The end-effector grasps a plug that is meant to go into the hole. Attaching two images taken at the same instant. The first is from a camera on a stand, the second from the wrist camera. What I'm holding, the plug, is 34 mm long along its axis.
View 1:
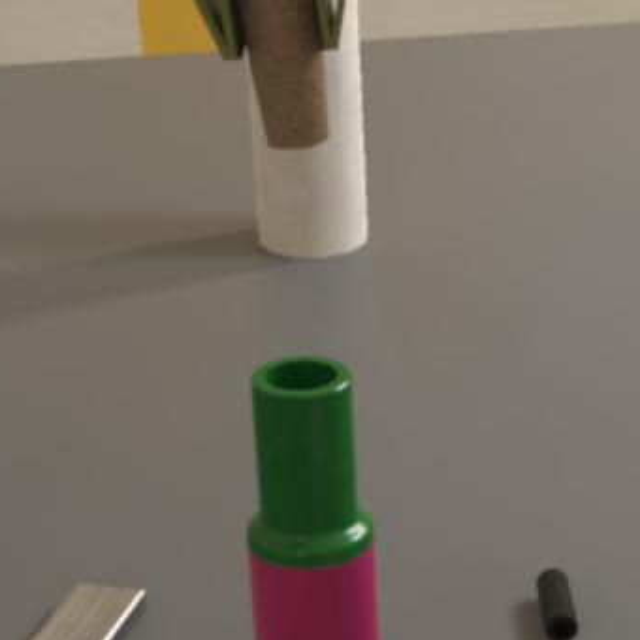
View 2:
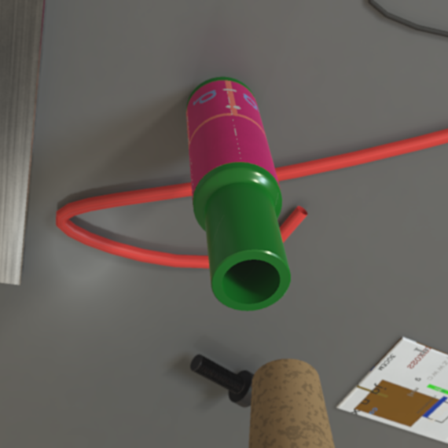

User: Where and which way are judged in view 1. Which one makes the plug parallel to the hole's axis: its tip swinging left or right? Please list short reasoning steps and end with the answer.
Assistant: Tip at x=298, y=139
30 mm back along its center line: x=278, y=7
If it were straight, that would be at x=291, y=6
The difference has a component of 12.7 px left
At about 4.64 px/mm, that's 12.7 / 4.64 = 2.7 mm
Its rear end leans asin(2.7 / 30) = 5° that way, so its tip points right
Answer: left
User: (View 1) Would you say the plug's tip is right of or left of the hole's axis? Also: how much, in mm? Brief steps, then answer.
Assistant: Tip at x=298, y=139, hole at x=301, y=375
Gap along the axis ≈ 50.4 mm
Pushed straight in, it lands at x=310, y=346
Its miss has a component of 11.0 px right
Scale that way ≈ 4.36 px/mm
Offset = 11.0 / 4.36 = 2.5 mm
Answer: right, 2.5 mm
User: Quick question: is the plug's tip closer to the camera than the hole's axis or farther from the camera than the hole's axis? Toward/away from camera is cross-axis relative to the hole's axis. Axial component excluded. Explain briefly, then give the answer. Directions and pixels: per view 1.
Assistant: View 1: tip at x=298, y=139, hole at x=301, y=375
View 2: tip at x=285, y=381, hole at x=251, y=282
Let g be the gap along the axis, d the offset away from view 1's camera, and s the offset to the right in view 1
s ≈ 2.5 mm
In view 1 it looks 52.5 mm out along the axis: 0.91 g + 0.41 d = 52.5
In view 2 it looks 21.4 mm out along the axis: 0.66 g - 0.75 d + 0.05 s = 21.4
Solving: g = 50.5 mm, d = 16.0 mm
Answer: farther
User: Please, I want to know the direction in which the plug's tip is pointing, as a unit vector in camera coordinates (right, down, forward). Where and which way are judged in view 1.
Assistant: [0.09, 0.87, 0.49]
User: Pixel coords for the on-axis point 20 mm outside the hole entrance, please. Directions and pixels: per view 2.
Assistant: x=259, y=332
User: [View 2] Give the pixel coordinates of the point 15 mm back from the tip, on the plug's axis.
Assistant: x=290, y=444
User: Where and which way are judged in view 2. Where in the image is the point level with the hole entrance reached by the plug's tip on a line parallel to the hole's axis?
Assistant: x=256, y=236
